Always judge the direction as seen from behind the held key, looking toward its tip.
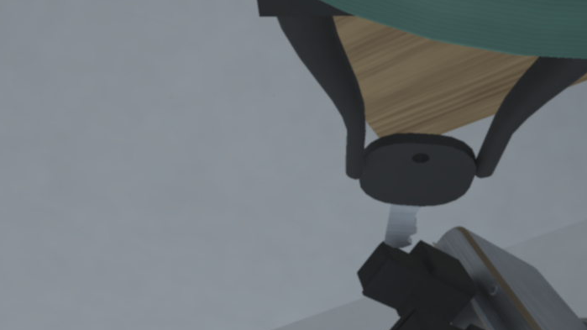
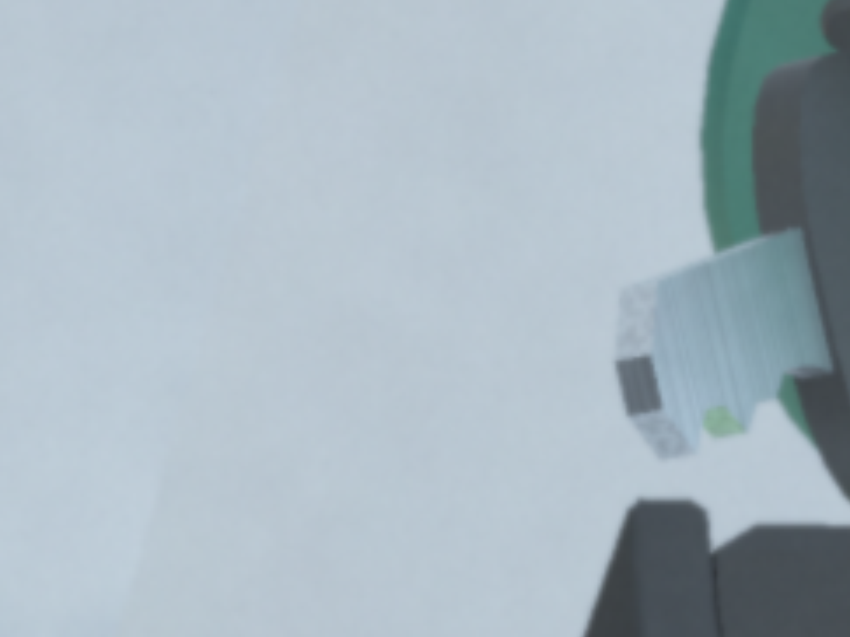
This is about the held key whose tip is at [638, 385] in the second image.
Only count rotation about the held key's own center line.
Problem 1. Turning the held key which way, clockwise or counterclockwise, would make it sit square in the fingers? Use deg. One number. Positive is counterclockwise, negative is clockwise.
5
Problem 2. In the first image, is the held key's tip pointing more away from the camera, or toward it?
away
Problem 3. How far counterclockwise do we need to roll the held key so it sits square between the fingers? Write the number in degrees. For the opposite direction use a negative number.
5
